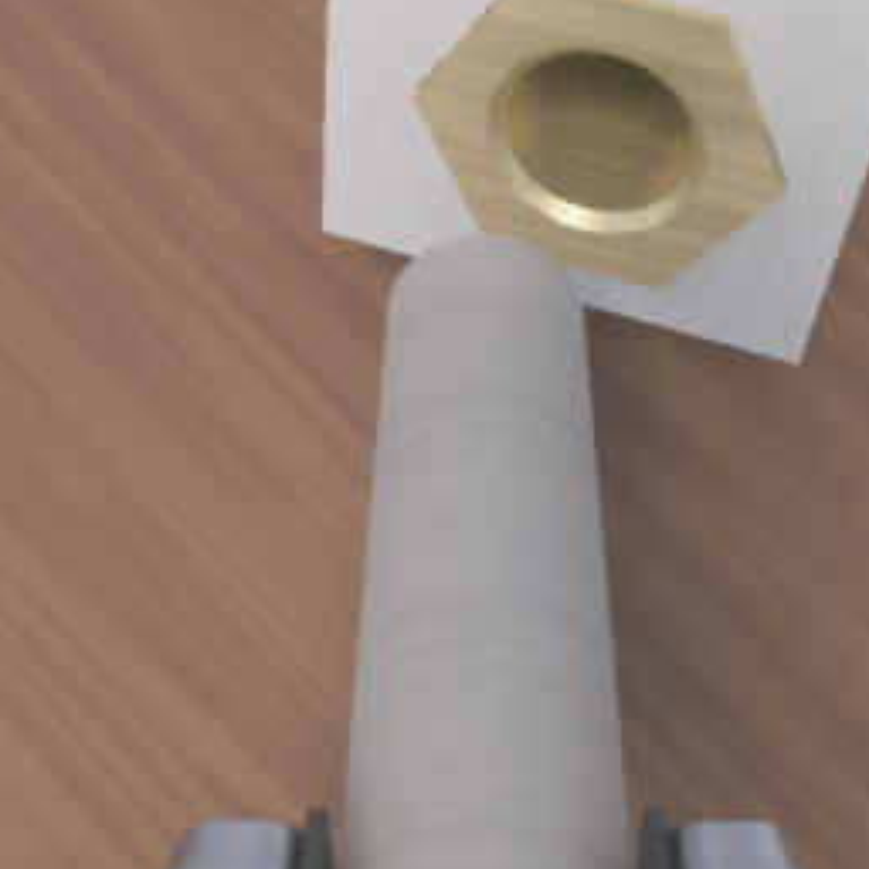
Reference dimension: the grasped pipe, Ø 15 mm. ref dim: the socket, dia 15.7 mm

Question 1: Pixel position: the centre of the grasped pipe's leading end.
[485, 313]

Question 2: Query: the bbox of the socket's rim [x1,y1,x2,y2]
[500, 60, 691, 221]

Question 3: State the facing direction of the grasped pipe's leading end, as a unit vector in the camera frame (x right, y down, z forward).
[0.00, -0.59, 0.81]

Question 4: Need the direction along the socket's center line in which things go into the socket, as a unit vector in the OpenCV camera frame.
[0.29, -0.63, 0.72]

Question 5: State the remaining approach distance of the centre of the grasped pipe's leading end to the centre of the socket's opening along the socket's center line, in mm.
14.2 mm

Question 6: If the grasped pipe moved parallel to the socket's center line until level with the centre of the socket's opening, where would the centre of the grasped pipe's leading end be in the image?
[534, 202]

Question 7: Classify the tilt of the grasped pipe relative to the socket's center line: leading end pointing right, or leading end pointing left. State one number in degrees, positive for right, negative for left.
-15

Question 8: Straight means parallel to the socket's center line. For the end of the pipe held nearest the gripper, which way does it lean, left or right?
right

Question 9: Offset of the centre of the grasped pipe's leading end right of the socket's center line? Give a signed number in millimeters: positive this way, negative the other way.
-2.6

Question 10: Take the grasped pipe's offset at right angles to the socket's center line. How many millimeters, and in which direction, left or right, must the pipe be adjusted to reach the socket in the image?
2.6 mm, right

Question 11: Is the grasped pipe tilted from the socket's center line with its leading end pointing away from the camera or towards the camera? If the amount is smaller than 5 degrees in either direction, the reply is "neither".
away

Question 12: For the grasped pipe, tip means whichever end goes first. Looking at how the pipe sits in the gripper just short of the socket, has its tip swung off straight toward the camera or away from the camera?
Its tip has swung 9° away from the camera.

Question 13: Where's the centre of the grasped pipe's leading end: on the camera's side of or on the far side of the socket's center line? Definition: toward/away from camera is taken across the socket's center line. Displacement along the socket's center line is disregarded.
far side

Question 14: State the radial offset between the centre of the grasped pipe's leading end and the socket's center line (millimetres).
8.7 mm
